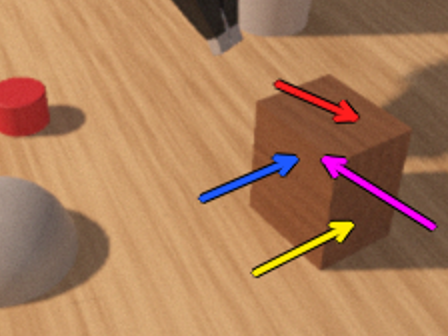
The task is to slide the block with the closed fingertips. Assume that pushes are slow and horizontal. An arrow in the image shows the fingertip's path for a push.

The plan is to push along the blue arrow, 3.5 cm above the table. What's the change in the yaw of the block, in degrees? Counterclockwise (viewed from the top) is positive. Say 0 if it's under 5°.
-32
